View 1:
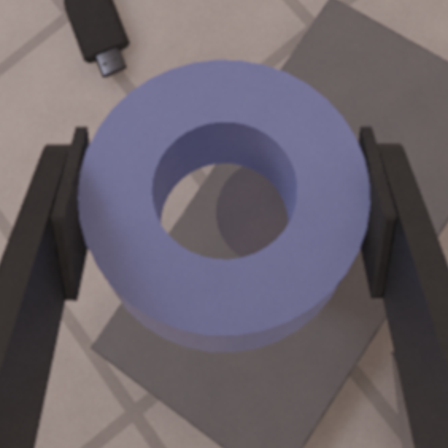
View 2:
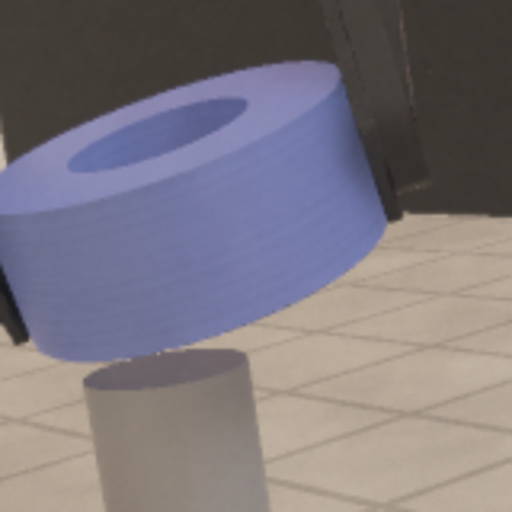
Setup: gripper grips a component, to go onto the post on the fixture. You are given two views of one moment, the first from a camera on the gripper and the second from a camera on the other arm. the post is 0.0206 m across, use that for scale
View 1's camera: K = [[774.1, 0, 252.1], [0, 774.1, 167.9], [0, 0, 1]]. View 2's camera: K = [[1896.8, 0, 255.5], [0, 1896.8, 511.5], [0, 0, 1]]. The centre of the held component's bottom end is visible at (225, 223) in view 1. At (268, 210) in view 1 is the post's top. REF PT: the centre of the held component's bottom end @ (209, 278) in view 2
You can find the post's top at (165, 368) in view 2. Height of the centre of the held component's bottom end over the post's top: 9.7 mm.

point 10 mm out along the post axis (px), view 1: (261, 201)
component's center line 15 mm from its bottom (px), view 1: (224, 196)
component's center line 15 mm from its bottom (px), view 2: (167, 164)
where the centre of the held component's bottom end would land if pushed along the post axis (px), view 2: (220, 355)
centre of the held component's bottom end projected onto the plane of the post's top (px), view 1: (234, 230)
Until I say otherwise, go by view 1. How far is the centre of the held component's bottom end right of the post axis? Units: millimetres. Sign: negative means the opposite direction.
-7
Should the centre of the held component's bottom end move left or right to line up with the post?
right
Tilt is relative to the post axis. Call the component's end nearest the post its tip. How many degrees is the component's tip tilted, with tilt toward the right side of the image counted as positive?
-10°
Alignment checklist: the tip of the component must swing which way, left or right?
right
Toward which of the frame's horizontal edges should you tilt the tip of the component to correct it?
Toward the top edge
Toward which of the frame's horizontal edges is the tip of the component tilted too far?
Toward the bottom edge
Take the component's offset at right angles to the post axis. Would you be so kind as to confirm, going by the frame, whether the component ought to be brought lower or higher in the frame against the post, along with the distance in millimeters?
Higher, 4 mm
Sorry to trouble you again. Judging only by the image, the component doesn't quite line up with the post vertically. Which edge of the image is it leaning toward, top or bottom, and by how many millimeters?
Bottom, 4 mm
